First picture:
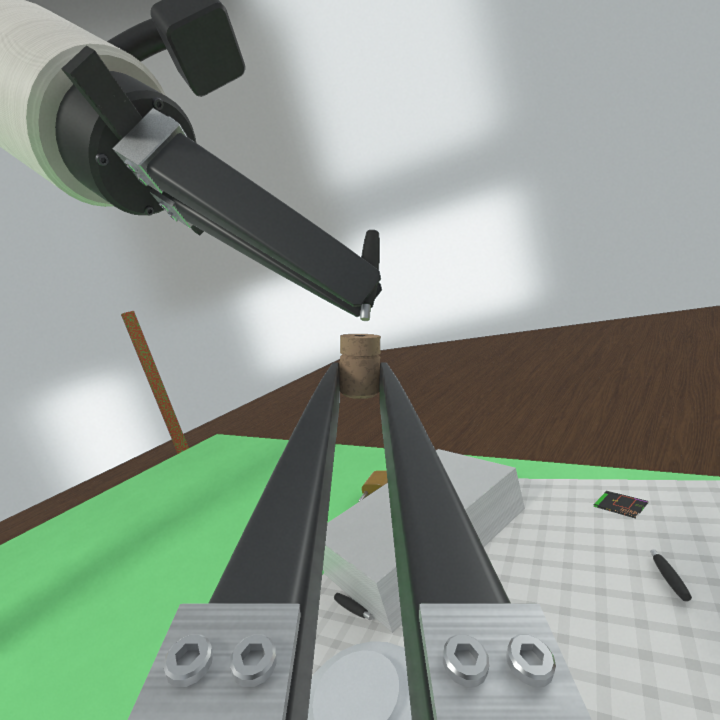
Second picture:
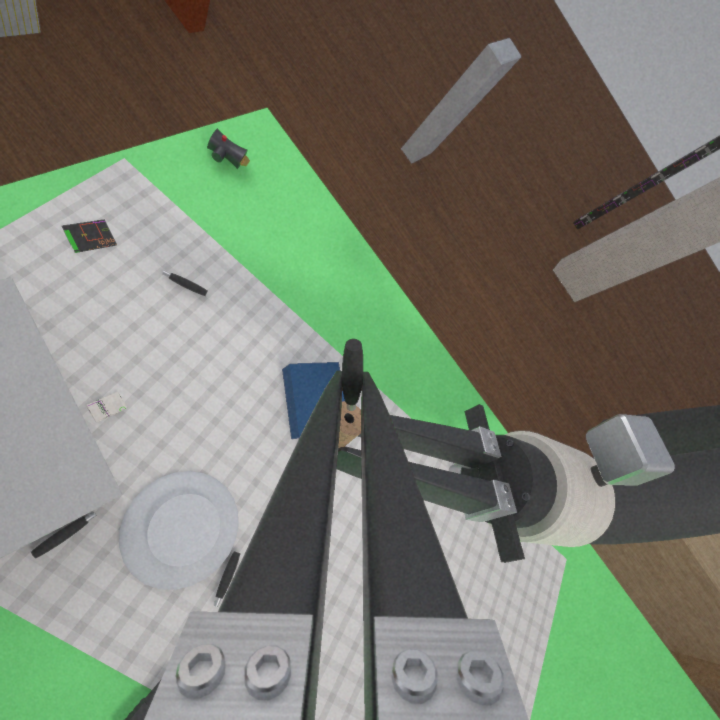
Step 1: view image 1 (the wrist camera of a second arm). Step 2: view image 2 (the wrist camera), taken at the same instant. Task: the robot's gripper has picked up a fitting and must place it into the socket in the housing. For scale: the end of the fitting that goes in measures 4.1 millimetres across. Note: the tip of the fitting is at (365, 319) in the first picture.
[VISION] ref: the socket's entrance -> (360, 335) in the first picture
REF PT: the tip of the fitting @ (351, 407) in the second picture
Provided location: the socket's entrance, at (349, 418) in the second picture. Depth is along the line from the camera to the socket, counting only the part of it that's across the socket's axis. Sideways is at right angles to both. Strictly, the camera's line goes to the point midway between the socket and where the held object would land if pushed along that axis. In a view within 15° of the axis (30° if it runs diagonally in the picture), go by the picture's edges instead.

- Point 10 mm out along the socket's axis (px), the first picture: (360, 310)
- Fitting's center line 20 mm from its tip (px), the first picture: (369, 274)
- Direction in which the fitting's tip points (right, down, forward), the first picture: [-0.09, 0.96, -0.27]
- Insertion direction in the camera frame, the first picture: [-0.02, 0.98, 0.19]
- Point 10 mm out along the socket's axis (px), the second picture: (360, 407)
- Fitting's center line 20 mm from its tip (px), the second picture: (352, 378)
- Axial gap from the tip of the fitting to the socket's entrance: 6.2 mm
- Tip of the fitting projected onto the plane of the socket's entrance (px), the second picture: (344, 413)
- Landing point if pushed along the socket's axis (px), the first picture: (364, 335)

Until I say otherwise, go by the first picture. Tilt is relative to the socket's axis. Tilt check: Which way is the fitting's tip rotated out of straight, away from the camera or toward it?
The tip is rotated 27° toward the camera.

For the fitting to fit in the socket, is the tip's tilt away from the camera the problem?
No

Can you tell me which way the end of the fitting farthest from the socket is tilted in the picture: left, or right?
Right

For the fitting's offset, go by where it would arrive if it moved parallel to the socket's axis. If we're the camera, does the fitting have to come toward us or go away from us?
toward us

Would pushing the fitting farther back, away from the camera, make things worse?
Yes

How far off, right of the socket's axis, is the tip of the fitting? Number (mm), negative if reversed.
1.7

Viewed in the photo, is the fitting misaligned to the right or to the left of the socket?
Right
